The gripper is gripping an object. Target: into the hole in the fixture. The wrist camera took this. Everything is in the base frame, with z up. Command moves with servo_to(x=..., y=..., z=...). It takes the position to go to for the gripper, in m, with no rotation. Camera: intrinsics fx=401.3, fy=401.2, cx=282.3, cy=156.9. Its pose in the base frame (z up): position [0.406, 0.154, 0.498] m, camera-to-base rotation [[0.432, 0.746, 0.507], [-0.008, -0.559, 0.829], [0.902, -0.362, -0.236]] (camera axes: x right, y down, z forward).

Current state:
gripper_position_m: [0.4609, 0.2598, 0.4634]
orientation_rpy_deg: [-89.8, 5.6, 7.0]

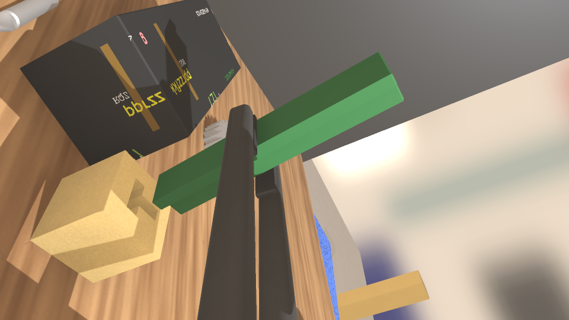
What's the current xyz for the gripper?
[0.4609, 0.2598, 0.4634]
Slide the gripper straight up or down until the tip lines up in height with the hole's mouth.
servo_to(x=0.4609, y=0.2598, z=0.4557)
